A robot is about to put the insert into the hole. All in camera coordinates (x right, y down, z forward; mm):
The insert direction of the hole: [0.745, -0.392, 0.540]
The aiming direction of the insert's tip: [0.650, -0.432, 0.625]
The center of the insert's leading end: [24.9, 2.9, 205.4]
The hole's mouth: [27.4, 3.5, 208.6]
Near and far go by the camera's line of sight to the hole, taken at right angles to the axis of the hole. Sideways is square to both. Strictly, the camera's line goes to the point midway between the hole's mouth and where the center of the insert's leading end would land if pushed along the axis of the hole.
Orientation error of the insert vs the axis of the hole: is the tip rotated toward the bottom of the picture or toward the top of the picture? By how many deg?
up, 5 degrees
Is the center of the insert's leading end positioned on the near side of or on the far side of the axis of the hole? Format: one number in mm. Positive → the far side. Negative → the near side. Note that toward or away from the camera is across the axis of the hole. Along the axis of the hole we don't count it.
-1.8
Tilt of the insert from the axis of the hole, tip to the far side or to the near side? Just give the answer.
far side
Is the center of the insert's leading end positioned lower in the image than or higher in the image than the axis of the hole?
higher
